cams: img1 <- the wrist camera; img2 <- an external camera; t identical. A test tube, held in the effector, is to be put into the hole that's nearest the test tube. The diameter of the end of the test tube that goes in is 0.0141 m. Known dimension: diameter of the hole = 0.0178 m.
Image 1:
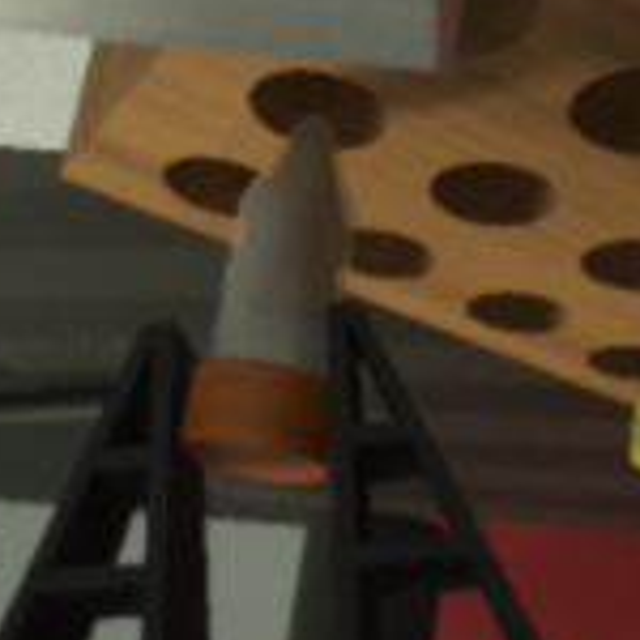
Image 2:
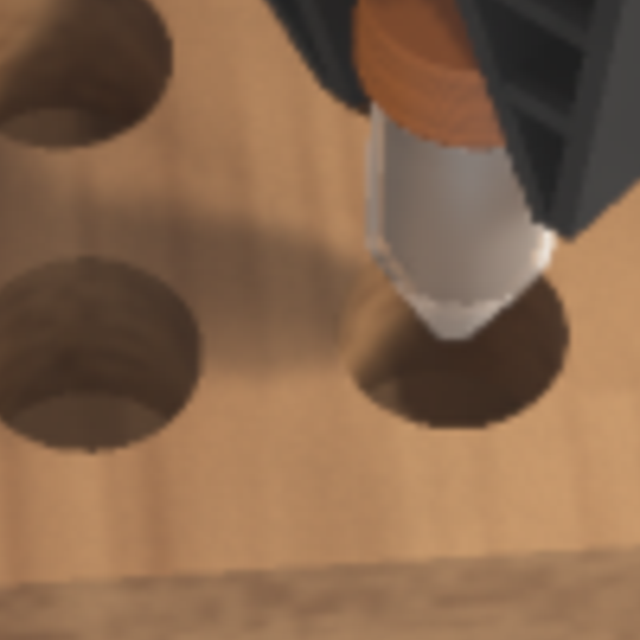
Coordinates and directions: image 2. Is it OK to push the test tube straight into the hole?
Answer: Yes. It's lined up and straight, so guide it straight in.
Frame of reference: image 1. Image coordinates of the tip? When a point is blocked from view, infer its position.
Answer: (316, 122)
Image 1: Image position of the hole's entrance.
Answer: (318, 112)
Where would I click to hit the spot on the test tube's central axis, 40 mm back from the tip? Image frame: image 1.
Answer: (258, 428)
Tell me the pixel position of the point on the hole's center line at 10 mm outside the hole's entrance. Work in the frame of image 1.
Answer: (304, 183)
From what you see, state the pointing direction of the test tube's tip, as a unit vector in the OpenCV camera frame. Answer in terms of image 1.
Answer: [0.16, -0.95, 0.28]
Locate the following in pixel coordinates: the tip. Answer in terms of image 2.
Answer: (452, 320)
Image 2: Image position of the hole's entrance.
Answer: (452, 331)
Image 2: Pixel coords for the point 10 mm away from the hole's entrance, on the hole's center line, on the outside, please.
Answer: (458, 257)
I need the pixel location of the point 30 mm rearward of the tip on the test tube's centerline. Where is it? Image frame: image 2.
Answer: (470, 90)
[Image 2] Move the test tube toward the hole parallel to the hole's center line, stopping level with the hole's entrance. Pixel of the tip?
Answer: (451, 331)
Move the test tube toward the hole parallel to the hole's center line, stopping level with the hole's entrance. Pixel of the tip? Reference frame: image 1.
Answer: (318, 112)
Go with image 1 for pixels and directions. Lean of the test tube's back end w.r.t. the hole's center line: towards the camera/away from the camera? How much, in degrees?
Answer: 0 deg
